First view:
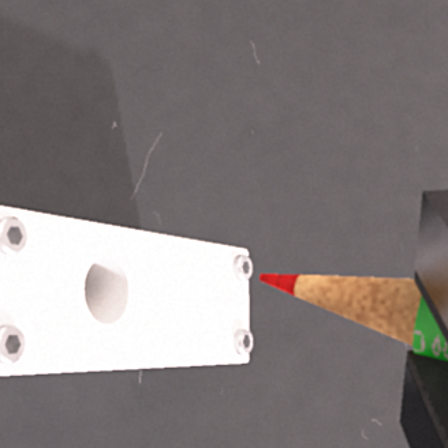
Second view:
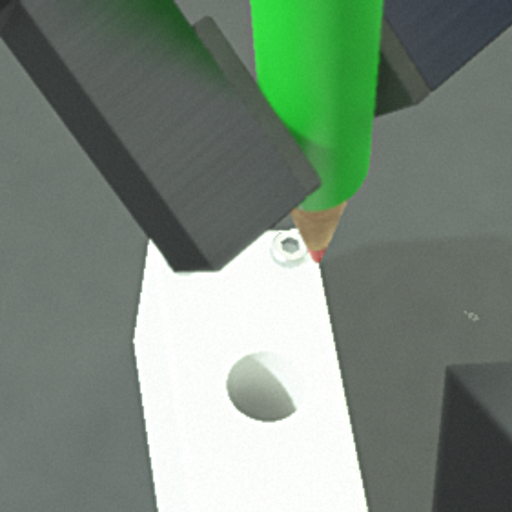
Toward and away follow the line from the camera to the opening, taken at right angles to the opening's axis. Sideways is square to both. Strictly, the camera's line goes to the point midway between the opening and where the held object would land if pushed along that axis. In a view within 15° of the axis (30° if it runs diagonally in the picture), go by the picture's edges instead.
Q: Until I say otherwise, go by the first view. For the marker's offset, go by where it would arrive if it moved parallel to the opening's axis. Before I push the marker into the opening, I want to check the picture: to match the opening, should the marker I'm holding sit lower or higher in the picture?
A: lower
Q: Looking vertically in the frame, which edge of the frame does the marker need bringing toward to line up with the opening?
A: The bottom edge
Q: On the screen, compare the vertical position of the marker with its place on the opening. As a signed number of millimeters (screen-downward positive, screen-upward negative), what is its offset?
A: -1.1 mm
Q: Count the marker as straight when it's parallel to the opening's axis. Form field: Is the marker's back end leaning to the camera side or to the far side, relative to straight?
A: The back end leans 8° to the far side.
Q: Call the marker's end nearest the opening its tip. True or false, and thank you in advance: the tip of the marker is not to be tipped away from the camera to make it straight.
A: False
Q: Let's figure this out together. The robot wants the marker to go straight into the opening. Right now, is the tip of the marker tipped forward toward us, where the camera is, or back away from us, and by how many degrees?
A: Forward toward us, 8 degrees.
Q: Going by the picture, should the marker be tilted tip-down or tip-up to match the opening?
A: tip-down
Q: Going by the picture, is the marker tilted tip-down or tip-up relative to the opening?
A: tip-up
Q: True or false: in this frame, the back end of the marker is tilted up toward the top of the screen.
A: False
